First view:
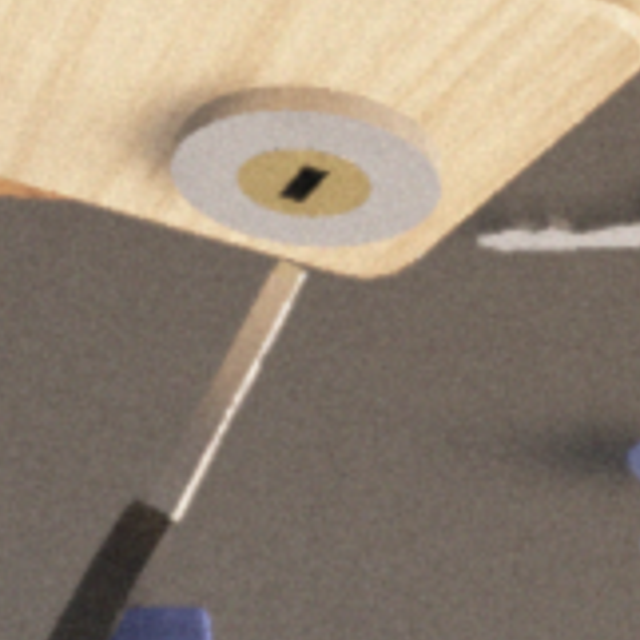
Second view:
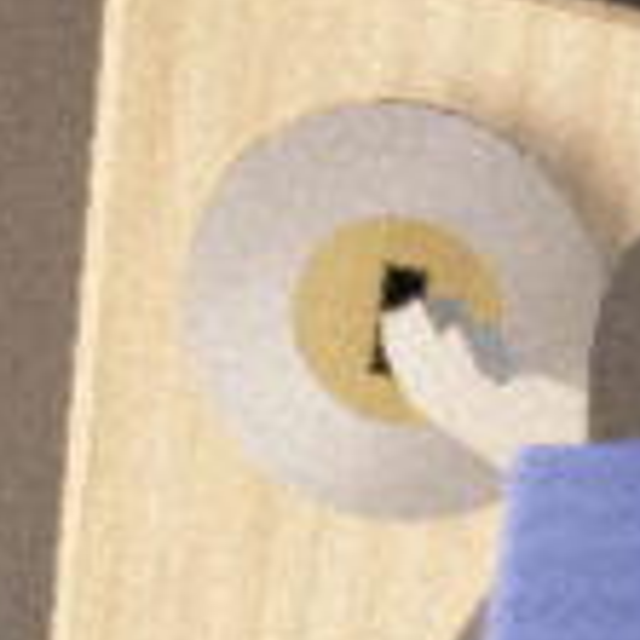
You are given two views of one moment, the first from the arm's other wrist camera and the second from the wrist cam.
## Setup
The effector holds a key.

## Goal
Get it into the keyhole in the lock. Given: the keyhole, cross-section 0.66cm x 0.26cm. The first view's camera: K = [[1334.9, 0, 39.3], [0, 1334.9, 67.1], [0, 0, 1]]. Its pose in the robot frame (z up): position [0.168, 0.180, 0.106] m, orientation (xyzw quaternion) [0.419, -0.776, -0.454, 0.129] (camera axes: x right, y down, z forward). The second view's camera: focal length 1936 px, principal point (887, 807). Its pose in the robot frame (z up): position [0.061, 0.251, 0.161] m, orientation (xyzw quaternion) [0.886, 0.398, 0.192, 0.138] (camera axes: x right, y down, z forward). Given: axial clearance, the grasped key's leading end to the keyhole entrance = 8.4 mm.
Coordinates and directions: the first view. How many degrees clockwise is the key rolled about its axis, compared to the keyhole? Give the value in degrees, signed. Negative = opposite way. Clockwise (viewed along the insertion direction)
-14
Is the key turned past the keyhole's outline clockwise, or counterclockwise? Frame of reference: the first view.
counterclockwise
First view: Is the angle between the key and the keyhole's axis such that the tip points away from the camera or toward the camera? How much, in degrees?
7° away
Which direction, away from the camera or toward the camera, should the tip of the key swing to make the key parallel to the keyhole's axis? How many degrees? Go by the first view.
7° toward
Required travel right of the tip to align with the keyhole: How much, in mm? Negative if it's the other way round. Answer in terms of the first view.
0
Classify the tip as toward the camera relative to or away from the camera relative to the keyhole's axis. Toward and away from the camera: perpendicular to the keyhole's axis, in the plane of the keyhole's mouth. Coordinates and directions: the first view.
Away
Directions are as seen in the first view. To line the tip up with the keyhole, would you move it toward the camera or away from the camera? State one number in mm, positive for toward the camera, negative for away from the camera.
1
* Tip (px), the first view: (291, 270)
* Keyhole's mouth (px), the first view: (303, 184)
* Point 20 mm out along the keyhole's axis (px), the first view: (286, 390)
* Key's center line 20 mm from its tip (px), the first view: (192, 456)
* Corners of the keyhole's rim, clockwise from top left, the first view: (304, 163), (331, 171), (302, 203), (276, 195)
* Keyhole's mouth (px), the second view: (399, 322)
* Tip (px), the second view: (403, 329)
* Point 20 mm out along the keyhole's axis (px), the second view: (402, 393)
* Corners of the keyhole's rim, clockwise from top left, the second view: (384, 260), (431, 270), (414, 382), (369, 373)
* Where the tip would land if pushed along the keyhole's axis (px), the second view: (402, 304)
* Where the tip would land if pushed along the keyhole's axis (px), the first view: (298, 189)
